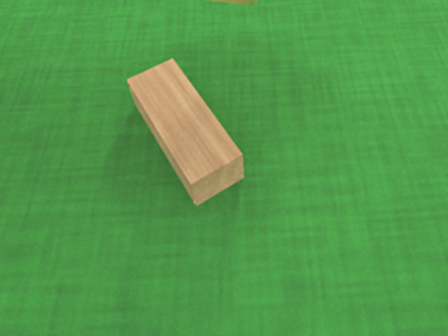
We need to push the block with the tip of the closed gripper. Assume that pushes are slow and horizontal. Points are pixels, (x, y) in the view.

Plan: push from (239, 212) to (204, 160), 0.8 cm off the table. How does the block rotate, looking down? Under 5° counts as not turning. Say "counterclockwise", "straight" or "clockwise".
straight
